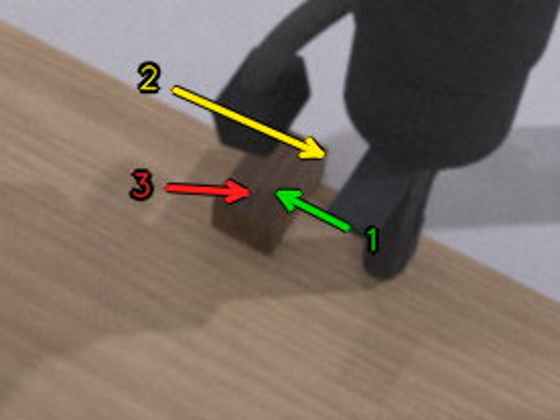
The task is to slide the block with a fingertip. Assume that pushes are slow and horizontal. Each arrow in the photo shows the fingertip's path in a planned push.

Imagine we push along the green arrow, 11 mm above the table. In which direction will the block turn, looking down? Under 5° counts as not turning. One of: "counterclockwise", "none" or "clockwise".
none
